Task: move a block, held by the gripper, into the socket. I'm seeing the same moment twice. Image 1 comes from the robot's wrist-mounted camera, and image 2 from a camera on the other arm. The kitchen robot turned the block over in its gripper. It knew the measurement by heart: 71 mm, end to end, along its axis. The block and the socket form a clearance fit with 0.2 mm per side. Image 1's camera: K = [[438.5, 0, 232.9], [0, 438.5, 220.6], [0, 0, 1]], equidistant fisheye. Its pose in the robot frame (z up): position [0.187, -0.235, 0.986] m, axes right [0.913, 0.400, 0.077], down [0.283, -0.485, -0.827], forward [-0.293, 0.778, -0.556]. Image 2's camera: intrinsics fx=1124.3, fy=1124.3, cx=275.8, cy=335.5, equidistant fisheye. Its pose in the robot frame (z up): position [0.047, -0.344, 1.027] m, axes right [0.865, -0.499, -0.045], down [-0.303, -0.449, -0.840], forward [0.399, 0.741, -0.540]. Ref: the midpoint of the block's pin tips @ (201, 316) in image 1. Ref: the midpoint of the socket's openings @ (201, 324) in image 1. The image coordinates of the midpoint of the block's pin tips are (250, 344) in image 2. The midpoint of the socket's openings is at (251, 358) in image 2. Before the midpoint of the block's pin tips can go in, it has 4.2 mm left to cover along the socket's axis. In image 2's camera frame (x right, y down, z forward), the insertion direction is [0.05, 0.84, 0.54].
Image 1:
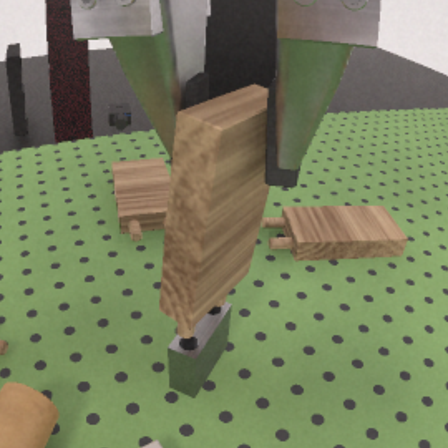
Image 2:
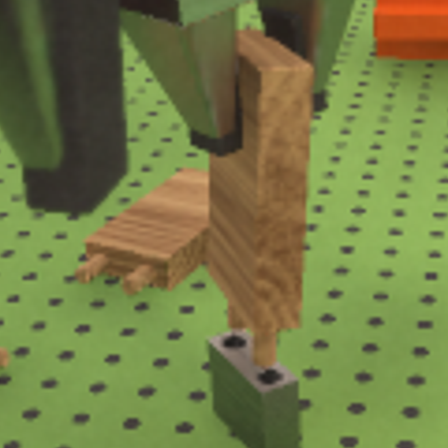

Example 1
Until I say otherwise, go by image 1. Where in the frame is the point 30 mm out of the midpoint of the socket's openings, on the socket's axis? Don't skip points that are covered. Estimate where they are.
(204, 252)
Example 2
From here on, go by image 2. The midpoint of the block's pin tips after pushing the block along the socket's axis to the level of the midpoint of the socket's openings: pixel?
(252, 358)
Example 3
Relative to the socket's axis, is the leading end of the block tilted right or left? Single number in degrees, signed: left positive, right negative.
5
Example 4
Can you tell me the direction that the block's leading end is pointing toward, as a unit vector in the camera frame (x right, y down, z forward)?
[-0.03, 0.87, 0.50]
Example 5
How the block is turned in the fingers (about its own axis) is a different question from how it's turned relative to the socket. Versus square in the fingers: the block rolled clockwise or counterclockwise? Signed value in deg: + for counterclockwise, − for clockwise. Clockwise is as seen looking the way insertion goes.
-19
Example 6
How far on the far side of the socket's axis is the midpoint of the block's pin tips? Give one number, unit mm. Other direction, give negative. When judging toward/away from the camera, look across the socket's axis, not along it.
0
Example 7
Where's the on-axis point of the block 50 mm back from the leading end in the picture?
(256, 143)
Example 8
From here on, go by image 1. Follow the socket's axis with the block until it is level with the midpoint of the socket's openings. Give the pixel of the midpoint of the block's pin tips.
(201, 325)
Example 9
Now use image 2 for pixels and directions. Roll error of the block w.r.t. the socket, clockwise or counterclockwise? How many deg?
Clockwise, 9°
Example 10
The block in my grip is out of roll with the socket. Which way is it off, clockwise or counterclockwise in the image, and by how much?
Clockwise, by 9°.
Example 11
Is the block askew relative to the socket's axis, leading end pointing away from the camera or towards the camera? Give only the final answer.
Towards
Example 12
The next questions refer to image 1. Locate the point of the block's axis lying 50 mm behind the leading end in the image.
(225, 182)
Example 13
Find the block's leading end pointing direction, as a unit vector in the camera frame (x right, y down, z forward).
[-0.16, 0.80, 0.58]
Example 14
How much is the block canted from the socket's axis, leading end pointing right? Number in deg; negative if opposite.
-5
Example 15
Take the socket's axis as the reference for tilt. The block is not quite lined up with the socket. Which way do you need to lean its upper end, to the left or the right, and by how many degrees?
To the left, 5°
